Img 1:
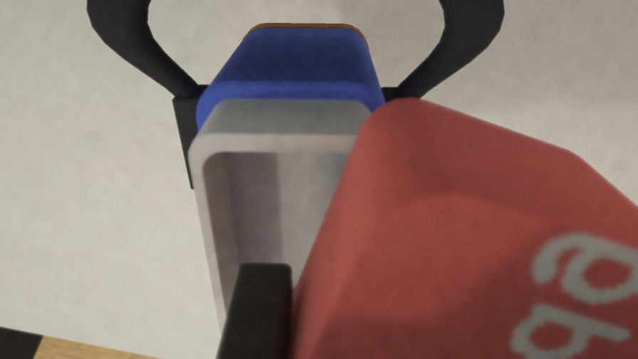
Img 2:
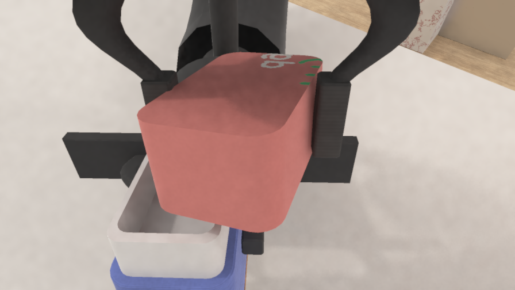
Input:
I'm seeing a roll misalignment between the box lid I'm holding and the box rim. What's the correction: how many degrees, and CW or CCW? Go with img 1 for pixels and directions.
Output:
18° CCW
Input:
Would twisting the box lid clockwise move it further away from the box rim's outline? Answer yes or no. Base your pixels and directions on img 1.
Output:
Yes
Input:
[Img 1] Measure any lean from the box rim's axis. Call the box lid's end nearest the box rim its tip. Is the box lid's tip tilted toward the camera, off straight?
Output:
No.
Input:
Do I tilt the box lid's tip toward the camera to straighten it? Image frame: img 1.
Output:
Yes.
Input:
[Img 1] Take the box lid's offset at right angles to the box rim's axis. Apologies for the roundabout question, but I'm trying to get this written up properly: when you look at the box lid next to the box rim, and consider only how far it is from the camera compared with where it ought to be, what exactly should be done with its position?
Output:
Move it farther from the camera
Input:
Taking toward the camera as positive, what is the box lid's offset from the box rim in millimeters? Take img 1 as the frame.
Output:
0.7 mm
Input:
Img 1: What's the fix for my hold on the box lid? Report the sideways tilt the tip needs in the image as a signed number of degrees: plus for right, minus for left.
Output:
-2°
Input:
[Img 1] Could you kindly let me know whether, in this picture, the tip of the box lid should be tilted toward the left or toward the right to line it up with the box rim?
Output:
The tip should be tilted toward the left.
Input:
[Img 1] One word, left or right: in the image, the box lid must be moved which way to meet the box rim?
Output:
left
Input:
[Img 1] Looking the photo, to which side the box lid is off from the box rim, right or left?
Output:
Right
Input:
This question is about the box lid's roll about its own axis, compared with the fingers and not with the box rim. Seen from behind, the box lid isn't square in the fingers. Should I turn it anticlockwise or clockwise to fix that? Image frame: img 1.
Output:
anticlockwise
